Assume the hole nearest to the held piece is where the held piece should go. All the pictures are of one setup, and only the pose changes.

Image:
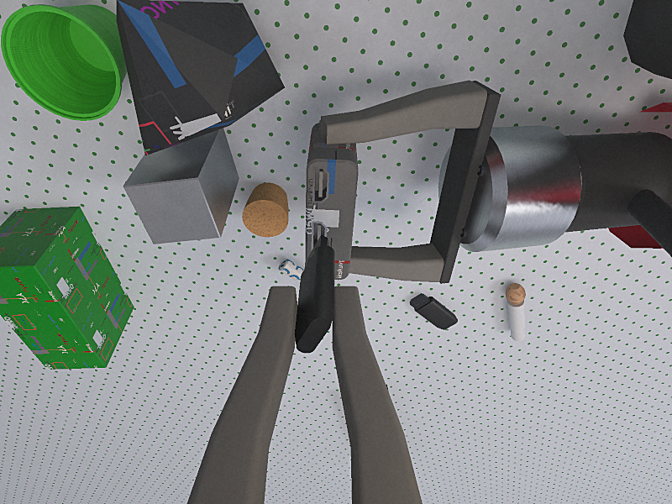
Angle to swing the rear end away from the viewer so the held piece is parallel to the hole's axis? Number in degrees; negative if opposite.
+1

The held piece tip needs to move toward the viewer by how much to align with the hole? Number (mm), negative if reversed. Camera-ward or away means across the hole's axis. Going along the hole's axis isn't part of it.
-8.0
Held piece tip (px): (318, 250)
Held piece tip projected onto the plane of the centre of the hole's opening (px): (320, 221)
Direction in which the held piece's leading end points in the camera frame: [0.01, -0.58, 0.81]

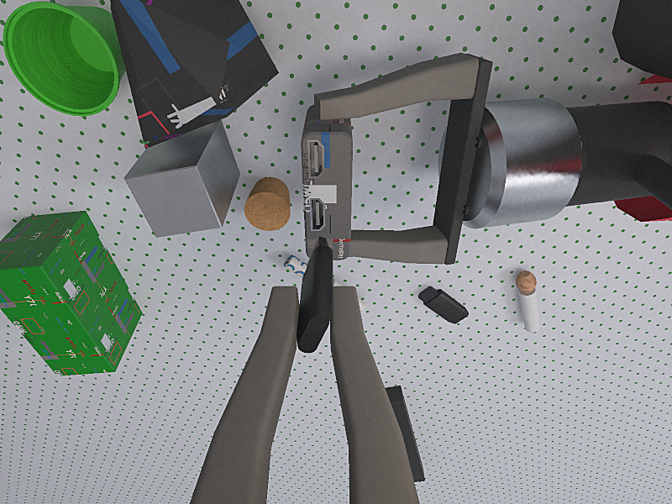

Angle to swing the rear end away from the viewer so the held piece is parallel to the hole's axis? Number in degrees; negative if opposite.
0

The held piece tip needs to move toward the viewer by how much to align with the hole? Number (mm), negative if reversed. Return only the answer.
+2.0
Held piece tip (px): (318, 251)
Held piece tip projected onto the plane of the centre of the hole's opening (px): (320, 219)
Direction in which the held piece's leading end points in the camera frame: [0.01, -0.56, 0.83]

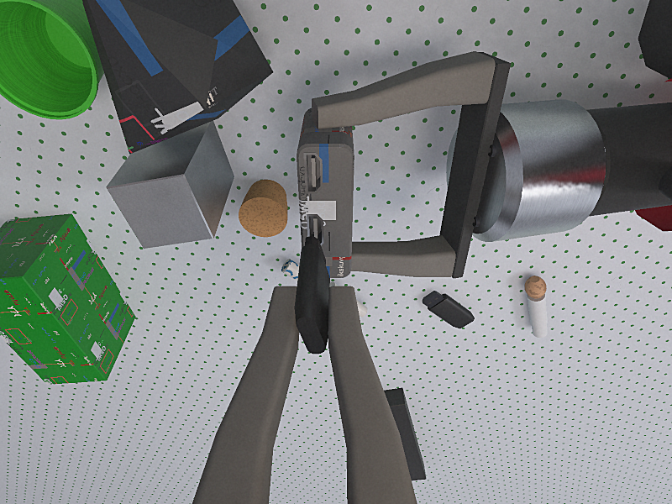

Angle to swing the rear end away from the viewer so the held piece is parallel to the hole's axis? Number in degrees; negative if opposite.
+1

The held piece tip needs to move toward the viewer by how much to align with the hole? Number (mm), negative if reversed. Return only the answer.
+2.9
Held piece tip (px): (316, 250)
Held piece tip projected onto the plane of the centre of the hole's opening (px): (317, 238)
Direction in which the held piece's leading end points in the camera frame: [0.01, -0.58, 0.81]

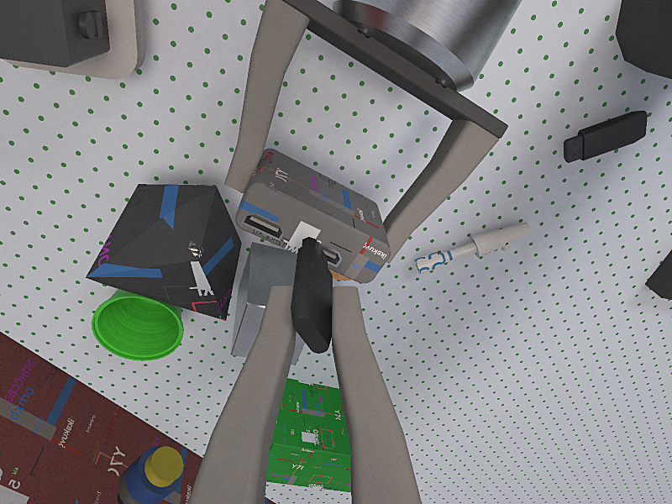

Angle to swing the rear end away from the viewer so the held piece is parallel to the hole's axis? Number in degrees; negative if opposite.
-4

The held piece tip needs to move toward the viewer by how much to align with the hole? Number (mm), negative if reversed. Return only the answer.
-1.5
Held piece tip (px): (316, 250)
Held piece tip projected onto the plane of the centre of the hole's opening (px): (316, 249)
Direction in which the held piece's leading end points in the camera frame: [0.01, -0.58, 0.81]

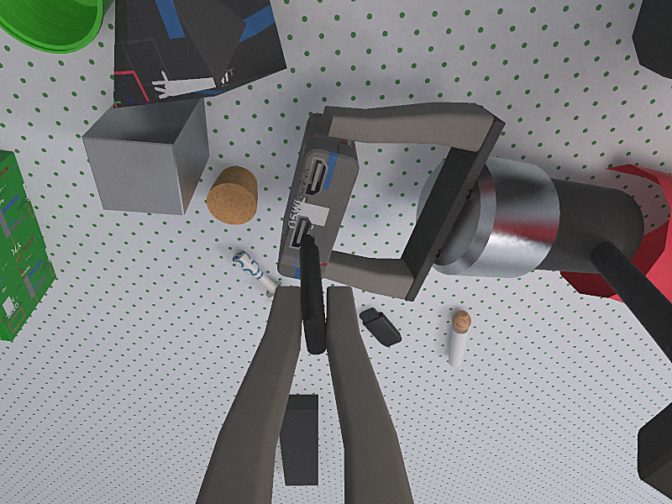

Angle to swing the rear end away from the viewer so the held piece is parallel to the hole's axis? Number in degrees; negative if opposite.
-1
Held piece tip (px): (309, 249)
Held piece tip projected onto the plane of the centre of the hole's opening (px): (310, 233)
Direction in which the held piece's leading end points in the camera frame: [-0.08, -0.60, 0.79]
